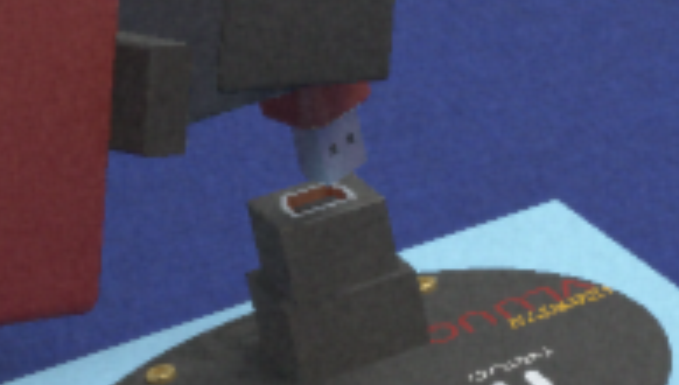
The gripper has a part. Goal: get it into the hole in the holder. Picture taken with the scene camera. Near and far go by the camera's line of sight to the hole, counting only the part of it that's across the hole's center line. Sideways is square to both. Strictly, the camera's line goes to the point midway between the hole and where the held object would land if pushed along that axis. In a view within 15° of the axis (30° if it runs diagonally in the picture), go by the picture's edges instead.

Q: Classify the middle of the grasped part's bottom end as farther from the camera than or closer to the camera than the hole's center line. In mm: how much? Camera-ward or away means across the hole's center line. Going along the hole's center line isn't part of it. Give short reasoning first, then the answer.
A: Bottom at (331, 168), hole at (315, 198)
Gap along the axis ≈ 8.7 mm
Pushed straight in, it lands at (341, 219)
Its miss has a component of 26.1 px closer to the camera
Scale that way ≈ 2.42 px/mm
Offset = 26.1 / 2.42 = 10.8 mm
=> closer, 10.8 mm
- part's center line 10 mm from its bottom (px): (319, 115)
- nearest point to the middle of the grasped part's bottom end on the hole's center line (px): (304, 148)
